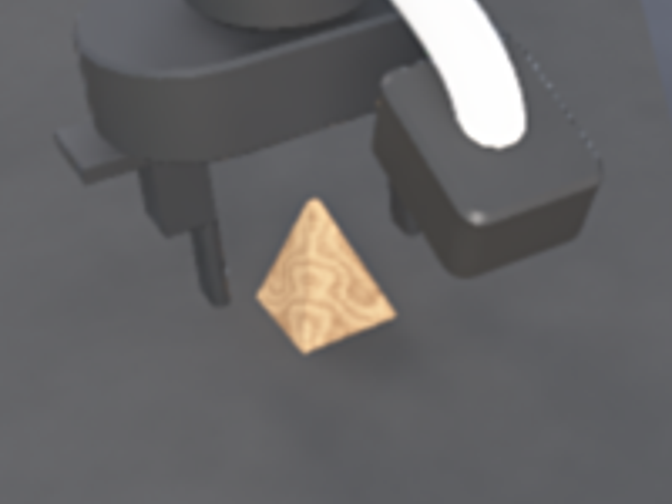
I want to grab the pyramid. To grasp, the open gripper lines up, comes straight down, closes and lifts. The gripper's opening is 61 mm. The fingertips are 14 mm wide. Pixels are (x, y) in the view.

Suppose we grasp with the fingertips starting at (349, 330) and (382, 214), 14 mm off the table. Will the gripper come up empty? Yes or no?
Yes
